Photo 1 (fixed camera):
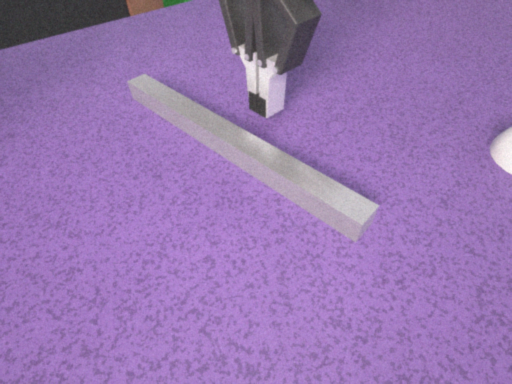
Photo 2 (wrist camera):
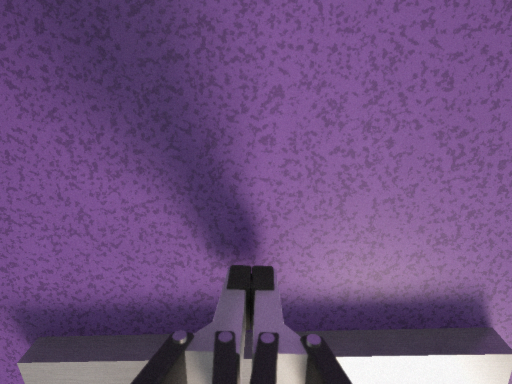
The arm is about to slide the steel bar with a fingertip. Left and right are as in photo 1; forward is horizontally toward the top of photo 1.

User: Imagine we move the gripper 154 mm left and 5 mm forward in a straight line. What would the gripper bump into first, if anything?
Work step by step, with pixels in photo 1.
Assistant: Path of the gripper's tip: (266, 108) to (89, 108)
Height above the table: 13 mm to 13 mm
After 42 mm, a finger hits the steel bar at (212, 112).
Answer: The steel bar
